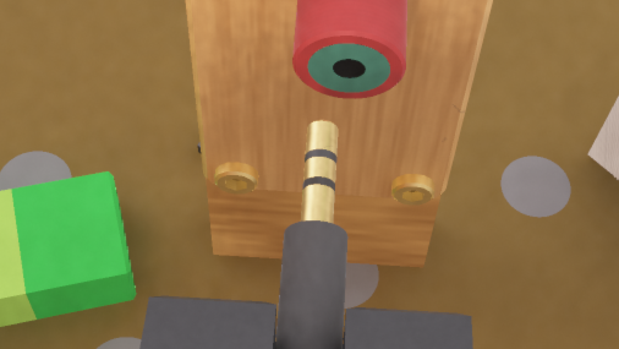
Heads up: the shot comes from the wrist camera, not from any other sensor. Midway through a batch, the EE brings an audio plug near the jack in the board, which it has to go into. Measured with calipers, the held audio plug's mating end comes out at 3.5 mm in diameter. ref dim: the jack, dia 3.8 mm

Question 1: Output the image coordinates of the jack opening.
x=349, y=68
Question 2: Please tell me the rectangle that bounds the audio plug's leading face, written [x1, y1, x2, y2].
[312, 119, 333, 131]
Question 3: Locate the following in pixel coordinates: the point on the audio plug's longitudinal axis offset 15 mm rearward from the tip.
x=315, y=243
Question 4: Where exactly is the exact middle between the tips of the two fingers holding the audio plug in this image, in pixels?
x=309, y=333
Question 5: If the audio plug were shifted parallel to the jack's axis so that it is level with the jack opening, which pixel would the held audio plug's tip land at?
x=326, y=73
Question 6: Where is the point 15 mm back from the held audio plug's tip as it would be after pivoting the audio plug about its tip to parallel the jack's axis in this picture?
x=315, y=243
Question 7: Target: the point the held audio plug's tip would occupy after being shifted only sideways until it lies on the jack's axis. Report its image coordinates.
x=346, y=121
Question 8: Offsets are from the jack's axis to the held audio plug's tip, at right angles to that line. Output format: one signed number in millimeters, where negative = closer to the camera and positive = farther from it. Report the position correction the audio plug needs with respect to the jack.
-1
